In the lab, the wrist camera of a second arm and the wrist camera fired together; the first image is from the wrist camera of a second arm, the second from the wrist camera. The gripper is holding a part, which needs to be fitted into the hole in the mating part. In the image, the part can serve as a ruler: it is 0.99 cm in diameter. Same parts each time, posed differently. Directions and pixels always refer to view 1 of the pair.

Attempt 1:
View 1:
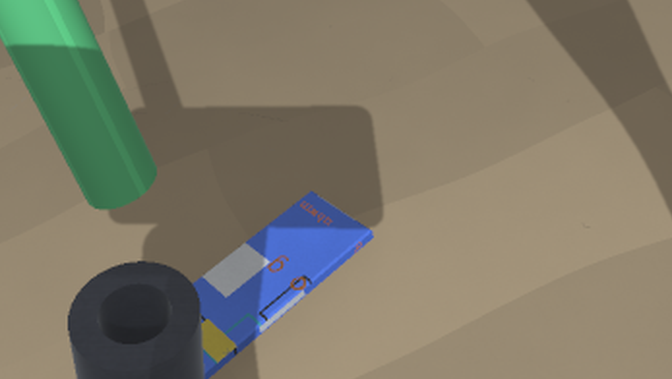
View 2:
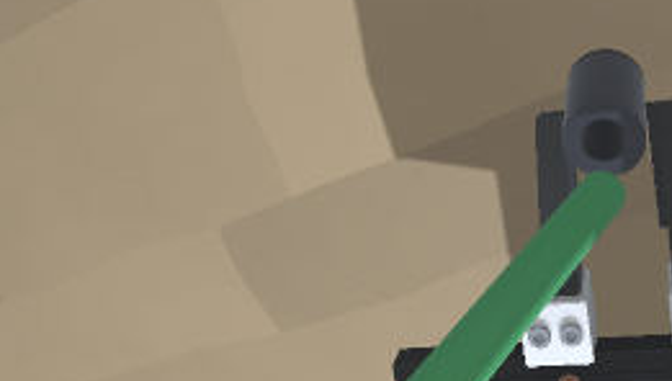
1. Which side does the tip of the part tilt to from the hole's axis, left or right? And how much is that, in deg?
Right, 16 degrees

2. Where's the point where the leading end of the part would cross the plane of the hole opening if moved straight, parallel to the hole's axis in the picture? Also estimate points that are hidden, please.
(136, 313)

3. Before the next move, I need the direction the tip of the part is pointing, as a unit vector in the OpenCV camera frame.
[0.29, 0.84, 0.46]

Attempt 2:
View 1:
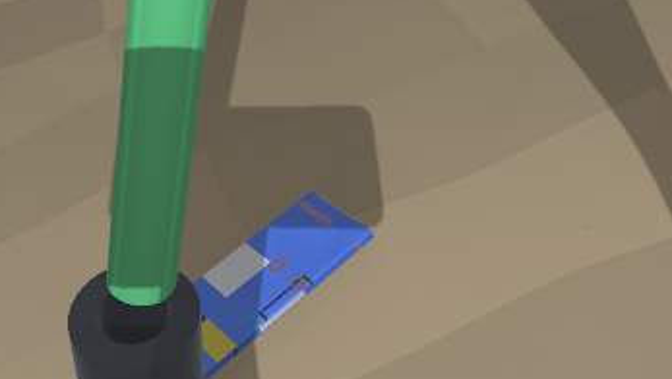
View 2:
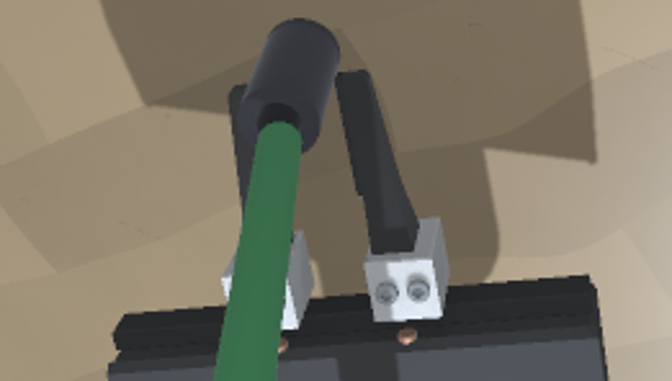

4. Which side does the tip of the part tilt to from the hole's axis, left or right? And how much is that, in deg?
Left, 9 degrees

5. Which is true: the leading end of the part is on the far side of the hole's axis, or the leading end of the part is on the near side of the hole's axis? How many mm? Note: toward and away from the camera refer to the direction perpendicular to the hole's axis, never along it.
Near side, 0.7 mm

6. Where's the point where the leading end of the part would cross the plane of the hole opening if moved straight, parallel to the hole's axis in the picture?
(145, 315)

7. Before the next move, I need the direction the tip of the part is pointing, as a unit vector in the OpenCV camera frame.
[-0.15, 0.88, 0.46]
